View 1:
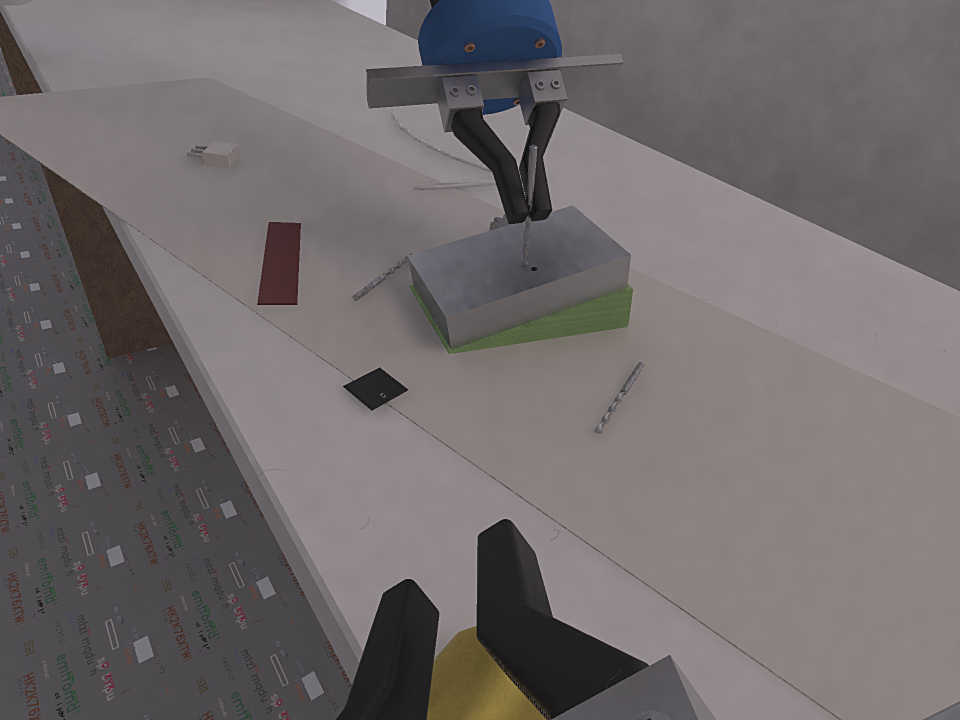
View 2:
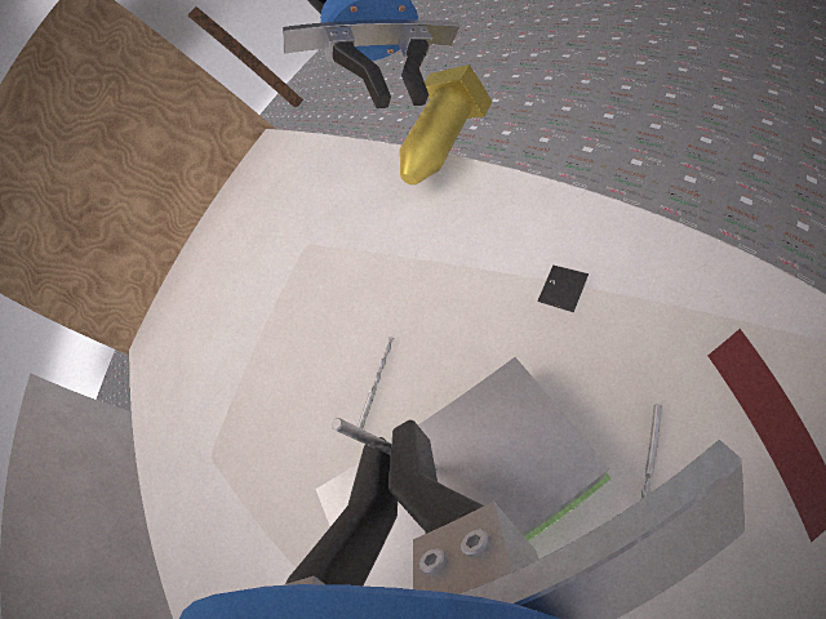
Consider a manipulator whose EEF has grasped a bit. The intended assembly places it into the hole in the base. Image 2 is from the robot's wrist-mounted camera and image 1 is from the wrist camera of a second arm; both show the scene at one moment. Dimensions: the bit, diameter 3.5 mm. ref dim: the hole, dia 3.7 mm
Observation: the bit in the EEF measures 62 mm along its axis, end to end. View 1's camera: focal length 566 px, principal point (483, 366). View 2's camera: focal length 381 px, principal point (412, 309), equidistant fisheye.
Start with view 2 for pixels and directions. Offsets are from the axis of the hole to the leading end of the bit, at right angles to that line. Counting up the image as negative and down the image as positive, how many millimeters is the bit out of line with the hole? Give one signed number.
+4.3 mm
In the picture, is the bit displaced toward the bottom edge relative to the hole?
Yes
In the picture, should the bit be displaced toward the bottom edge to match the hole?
No
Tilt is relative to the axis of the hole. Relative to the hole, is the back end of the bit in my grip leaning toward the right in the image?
No
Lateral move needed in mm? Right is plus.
-5.2 mm
